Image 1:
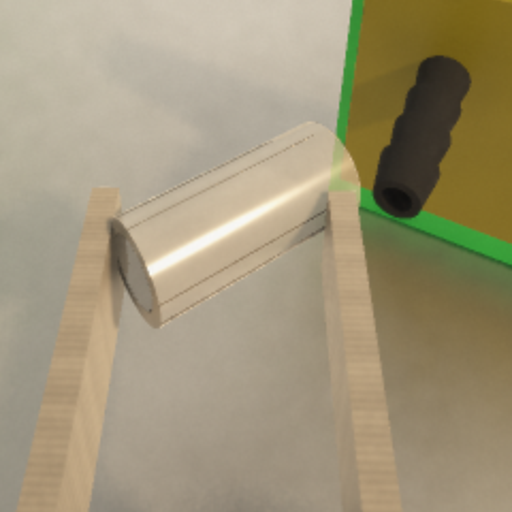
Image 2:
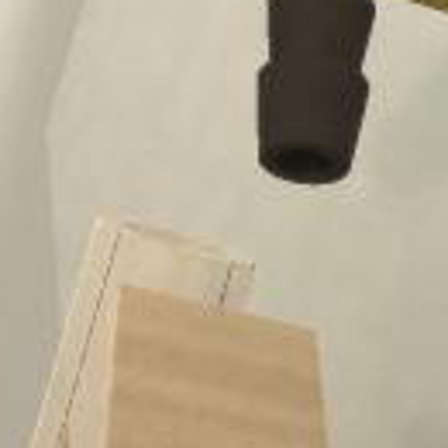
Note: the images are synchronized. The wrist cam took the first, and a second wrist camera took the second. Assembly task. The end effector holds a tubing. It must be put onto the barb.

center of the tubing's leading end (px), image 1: [329, 166]
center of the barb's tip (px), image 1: [396, 199]
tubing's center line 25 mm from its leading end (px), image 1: [153, 261]
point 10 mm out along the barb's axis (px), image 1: [373, 259]
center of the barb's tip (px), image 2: [304, 163]
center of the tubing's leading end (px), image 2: [178, 239]
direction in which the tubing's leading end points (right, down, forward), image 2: [0.28, -0.96, 0.08]
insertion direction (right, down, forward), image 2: [0.16, -0.82, 0.55]
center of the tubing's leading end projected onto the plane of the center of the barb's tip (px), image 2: [187, 185]
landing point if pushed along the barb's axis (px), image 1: [340, 144]
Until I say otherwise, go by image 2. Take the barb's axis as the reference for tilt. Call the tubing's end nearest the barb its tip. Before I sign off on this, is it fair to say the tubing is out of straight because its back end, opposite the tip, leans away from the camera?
Yes
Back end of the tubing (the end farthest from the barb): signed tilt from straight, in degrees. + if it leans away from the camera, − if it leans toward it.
29°
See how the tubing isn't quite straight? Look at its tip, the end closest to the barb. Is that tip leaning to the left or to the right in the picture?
Right
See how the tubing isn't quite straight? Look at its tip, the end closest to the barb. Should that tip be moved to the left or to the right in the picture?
Left
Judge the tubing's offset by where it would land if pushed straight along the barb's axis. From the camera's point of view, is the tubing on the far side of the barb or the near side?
The far side
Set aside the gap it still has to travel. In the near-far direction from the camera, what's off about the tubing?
It's too far from the camera.
